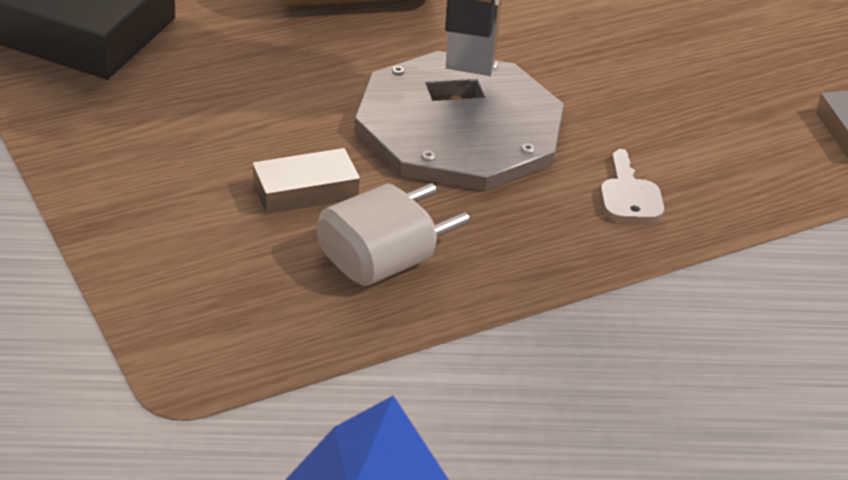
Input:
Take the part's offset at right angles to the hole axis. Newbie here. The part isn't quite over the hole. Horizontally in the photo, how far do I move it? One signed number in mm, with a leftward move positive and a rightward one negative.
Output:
+4.9 mm
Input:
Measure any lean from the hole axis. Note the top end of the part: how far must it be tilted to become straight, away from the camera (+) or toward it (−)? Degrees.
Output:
6°
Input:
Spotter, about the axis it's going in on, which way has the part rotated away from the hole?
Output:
Clockwise
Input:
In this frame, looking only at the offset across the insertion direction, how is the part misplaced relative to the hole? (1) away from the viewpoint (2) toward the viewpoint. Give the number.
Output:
1
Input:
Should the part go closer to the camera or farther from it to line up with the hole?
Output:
Closer
